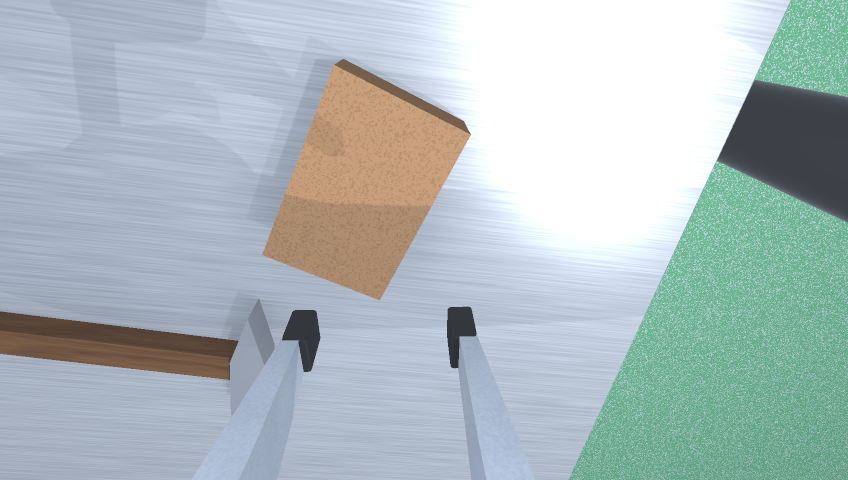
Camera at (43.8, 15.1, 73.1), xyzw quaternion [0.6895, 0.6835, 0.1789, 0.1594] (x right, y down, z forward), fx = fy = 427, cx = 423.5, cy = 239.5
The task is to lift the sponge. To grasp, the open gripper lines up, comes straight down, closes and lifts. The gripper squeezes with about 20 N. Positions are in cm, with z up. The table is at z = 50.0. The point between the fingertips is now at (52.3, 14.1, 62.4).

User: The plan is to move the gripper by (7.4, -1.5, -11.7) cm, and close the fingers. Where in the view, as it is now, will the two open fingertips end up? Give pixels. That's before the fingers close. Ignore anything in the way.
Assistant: (344, 299) and (407, 298)

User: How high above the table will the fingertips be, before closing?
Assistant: 0.7 cm

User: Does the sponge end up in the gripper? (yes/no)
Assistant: no
